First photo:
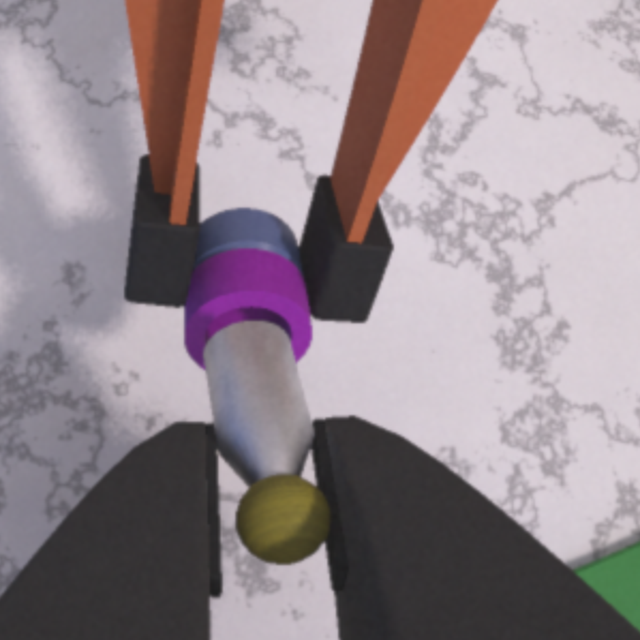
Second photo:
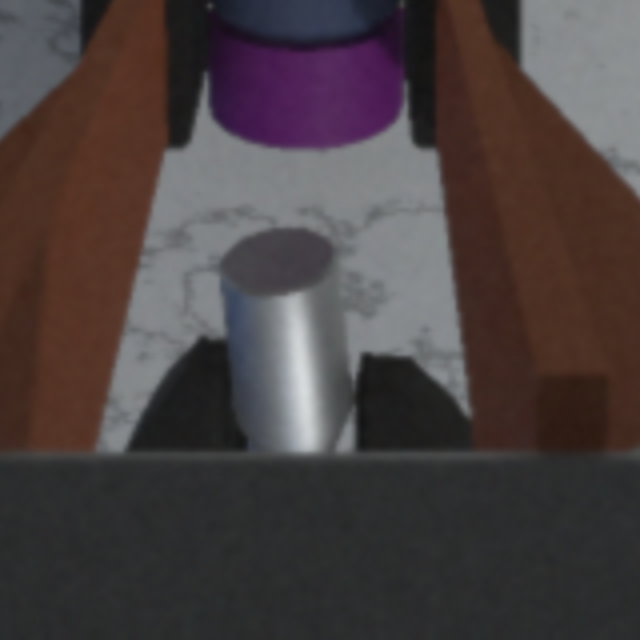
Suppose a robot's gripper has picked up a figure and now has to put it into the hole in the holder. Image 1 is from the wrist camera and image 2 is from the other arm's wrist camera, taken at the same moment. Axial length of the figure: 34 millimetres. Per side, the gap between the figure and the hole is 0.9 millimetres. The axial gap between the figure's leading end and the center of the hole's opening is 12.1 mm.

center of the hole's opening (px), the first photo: (248, 338)
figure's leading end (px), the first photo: (246, 349)
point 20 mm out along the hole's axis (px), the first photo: (255, 434)
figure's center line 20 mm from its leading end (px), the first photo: (270, 461)
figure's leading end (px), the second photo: (277, 257)
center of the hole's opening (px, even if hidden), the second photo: (306, 103)
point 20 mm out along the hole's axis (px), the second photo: (306, 273)
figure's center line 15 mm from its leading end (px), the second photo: (292, 389)
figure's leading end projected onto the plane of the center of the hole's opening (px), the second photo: (277, 146)
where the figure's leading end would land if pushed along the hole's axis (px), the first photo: (242, 293)
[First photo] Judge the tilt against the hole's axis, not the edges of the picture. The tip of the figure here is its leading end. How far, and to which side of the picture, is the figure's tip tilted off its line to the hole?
6° to the left
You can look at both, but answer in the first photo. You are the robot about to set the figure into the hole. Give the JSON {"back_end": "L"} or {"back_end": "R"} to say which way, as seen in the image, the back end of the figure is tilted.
{"back_end": "R"}
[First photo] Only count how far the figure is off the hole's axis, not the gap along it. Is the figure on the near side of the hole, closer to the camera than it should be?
Yes
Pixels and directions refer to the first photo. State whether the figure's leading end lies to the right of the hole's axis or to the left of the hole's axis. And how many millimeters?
left, 0.4 mm
